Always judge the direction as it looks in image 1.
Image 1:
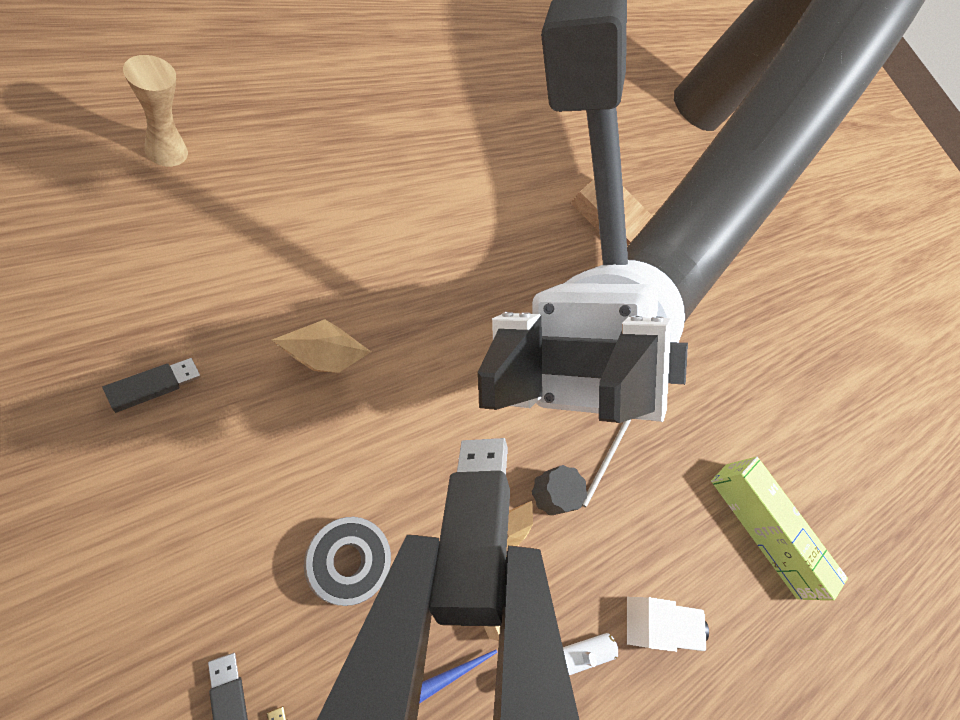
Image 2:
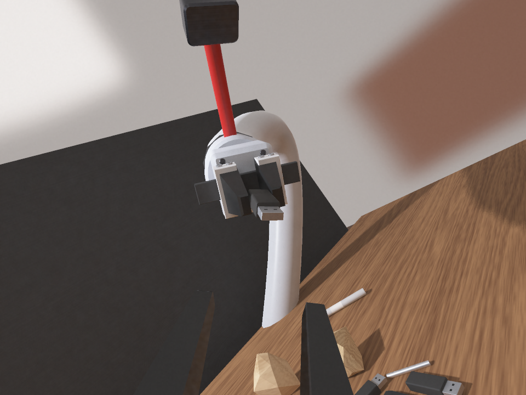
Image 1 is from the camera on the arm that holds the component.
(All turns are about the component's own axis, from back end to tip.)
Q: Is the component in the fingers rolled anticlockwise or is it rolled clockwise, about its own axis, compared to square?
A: anticlockwise
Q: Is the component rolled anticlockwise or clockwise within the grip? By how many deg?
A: anticlockwise, 14.2 degrees
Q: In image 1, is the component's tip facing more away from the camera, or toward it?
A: away
